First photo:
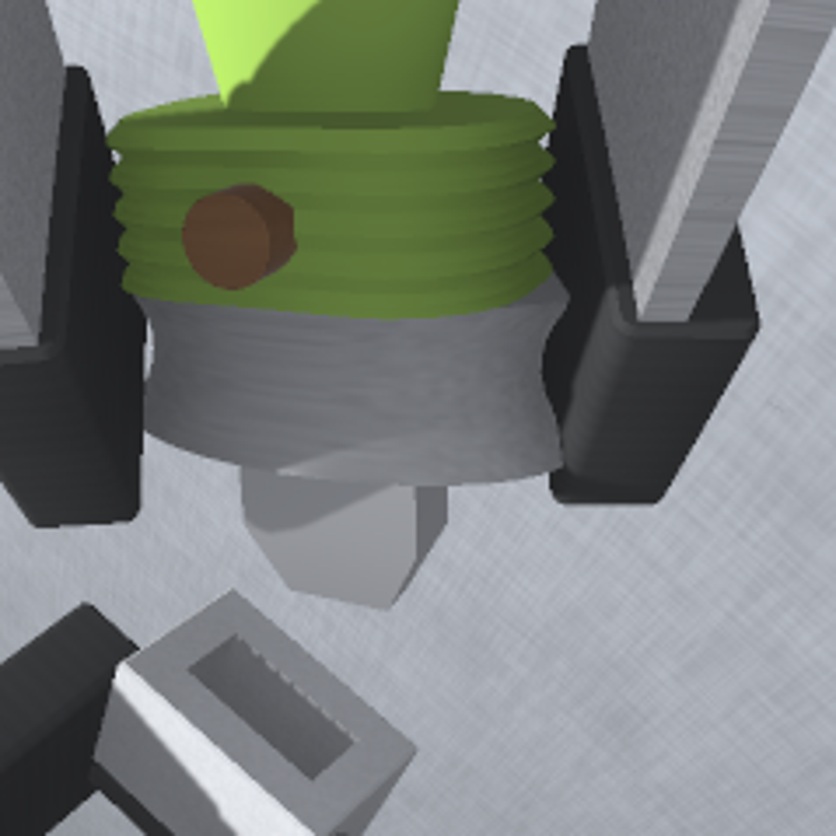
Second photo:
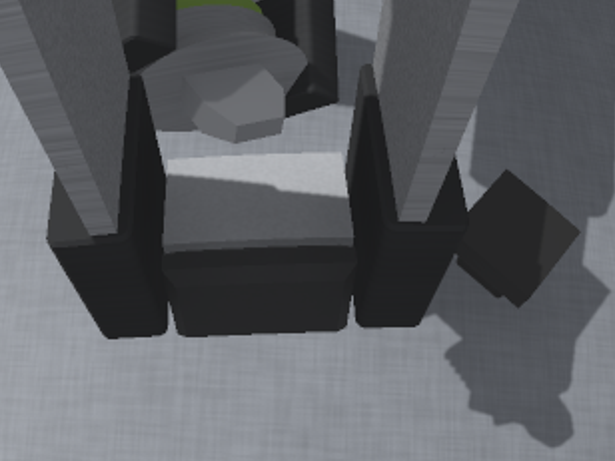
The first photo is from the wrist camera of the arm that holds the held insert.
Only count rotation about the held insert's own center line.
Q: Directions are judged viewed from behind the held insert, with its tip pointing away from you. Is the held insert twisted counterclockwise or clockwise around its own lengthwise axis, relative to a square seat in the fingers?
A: Clockwise
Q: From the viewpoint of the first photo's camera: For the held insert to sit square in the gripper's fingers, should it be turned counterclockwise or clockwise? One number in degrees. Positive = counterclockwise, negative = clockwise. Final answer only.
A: +27
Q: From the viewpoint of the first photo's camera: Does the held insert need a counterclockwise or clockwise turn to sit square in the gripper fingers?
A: Counterclockwise
